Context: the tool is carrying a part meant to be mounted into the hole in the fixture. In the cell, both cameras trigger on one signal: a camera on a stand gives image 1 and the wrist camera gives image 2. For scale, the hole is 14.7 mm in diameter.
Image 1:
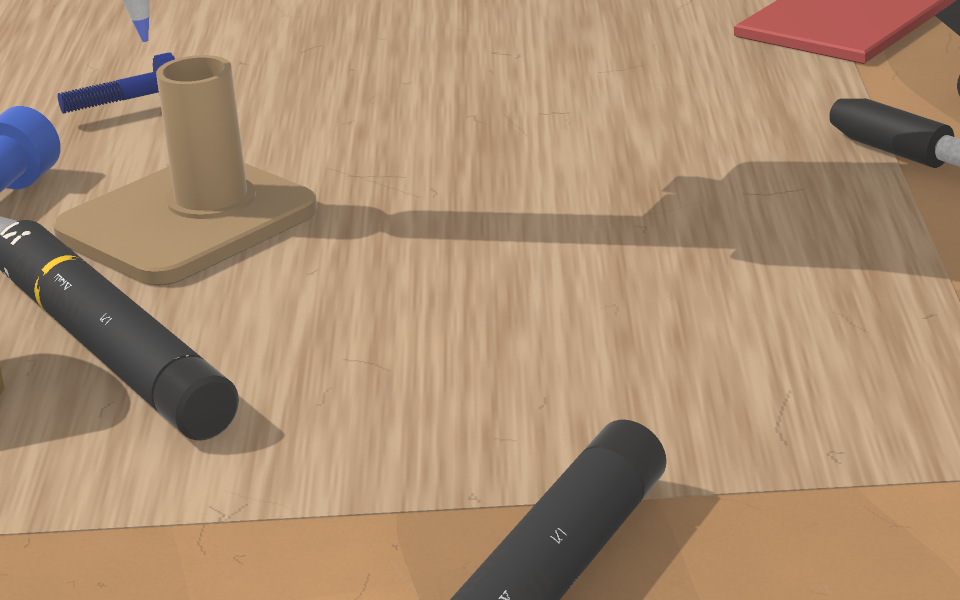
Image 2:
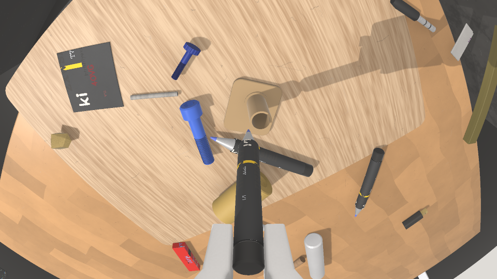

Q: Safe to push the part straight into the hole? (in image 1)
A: Not yet. Swing the part's back end 4° right and 3° towards the camera, pivoting on its leading end. Move the part 10.3 mm right and 4.2 mm towards the camera. Then slide it straight in.

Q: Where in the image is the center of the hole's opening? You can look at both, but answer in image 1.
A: [193, 69]

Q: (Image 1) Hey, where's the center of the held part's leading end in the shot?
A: [145, 41]

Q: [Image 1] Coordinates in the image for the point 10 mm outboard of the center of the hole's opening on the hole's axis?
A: [188, 29]

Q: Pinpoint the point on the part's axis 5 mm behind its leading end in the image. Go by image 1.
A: [141, 21]

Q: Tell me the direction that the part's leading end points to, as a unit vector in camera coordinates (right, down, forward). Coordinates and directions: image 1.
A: [0.13, 0.89, 0.44]

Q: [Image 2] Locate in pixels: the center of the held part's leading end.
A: [248, 130]

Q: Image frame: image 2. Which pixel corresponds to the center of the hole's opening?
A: [261, 121]

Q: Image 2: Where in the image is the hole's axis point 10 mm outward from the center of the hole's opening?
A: [262, 127]

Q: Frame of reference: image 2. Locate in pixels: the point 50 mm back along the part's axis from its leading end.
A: [248, 171]

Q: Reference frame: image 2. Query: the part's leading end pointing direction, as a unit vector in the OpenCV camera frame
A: [0.00, -0.55, 0.84]

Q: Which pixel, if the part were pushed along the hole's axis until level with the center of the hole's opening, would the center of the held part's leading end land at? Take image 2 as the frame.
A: [247, 125]

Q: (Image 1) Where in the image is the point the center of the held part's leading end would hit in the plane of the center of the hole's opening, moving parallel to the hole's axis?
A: [149, 68]

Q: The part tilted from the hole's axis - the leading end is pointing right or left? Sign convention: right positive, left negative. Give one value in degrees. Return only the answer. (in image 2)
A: 5

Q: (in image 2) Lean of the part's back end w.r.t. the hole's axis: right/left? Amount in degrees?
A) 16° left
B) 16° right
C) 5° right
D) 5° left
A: D
